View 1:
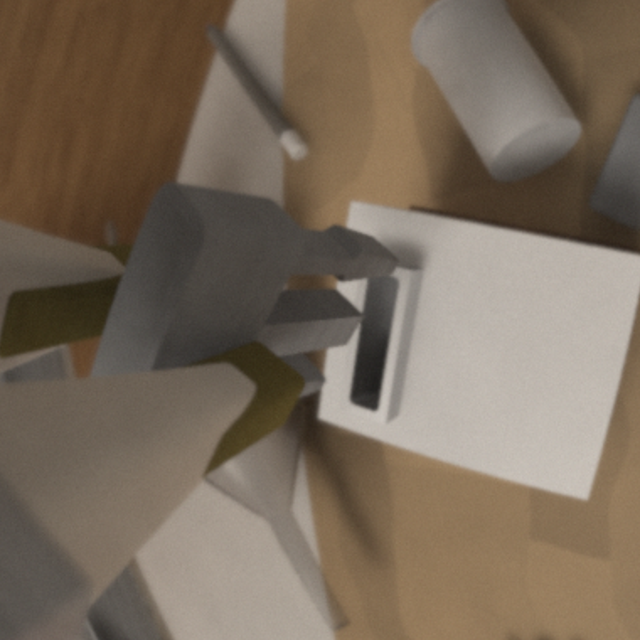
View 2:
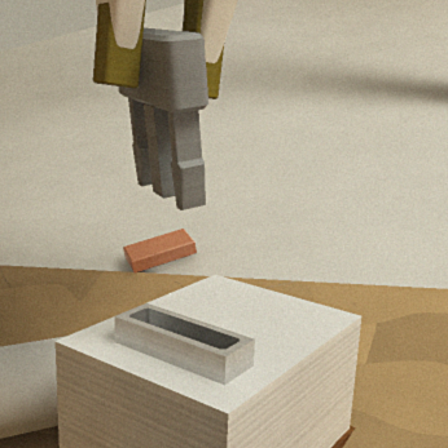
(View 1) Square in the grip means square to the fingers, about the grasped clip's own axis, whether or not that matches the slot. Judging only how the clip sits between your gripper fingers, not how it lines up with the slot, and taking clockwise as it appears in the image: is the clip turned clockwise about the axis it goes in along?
Yes

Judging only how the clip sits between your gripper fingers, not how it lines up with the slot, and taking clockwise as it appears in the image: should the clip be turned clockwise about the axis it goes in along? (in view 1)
No

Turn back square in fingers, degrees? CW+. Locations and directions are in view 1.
-2°

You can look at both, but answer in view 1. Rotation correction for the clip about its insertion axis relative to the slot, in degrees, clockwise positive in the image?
-24

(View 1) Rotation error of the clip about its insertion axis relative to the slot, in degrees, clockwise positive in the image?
+24

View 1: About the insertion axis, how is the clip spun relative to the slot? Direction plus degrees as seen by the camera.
CW 24°

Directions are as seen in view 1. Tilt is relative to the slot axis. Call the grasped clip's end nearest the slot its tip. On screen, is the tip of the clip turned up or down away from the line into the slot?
down

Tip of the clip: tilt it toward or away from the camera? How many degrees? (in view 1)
Away, 6°

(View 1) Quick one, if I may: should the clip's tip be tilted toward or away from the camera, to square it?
Away

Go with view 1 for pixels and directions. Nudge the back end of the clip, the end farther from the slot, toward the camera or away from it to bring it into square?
Toward the camera

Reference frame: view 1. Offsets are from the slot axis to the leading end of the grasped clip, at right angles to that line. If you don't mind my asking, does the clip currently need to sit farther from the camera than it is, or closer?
farther

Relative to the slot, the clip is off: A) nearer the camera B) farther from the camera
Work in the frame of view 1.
A

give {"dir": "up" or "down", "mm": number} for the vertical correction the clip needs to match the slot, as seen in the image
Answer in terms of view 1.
{"dir": "down", "mm": 6}
